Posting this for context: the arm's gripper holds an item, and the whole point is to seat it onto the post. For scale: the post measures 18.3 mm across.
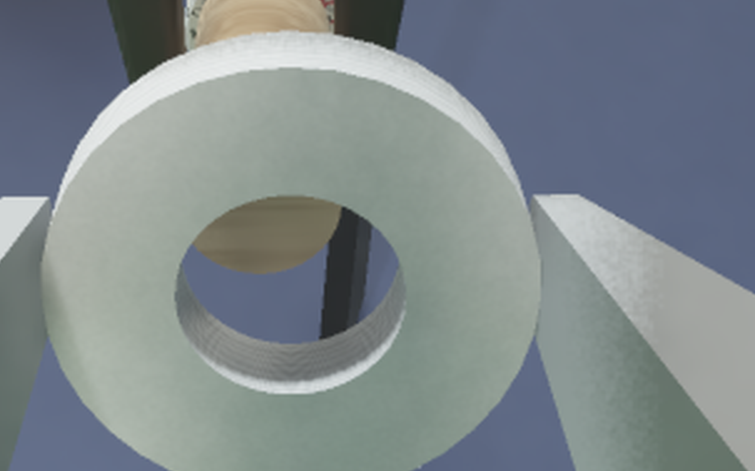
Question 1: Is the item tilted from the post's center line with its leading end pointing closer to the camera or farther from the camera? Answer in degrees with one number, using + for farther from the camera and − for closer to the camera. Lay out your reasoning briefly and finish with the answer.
If it were straight, the item would be seen about 32° from end-on
It's seen about 30° from end-on
Its tail end leans 32 - 30 = 2° closer to the camera, so its leading end points farther from the camera
Answer: 2
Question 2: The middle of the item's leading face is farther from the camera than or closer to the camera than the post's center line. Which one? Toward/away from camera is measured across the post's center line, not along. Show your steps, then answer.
Leading end at [290, 251], post at [258, 204]
Gap along the axis ≈ 5.9 mm
Pushed straight on, it lands at [290, 223]
Its miss has a component of 19.0 px farther from the camera
Scale that way ≈ 7.79 px/mm
Offset = 19.0 / 7.79 = 2.4 mm
Answer: farther
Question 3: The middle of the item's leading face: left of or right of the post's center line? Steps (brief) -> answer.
Leading end at [290, 251], post at [258, 204]
Gap along the axis ≈ 5.9 mm
Pushed straight on, it lands at [290, 223]
Its miss has a component of 31.5 px right
Scale that way ≈ 9.03 px/mm
Offset = 31.5 / 9.03 = 3.5 mm
Answer: right
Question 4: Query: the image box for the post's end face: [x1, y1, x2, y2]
[176, 131, 340, 273]
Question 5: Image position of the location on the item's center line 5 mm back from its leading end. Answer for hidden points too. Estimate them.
[290, 275]
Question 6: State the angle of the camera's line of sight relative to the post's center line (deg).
30 degrees
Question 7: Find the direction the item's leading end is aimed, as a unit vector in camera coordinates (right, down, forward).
[0.01, -0.44, 0.90]
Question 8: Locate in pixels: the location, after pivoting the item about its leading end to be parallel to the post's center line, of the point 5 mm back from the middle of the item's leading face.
[290, 276]
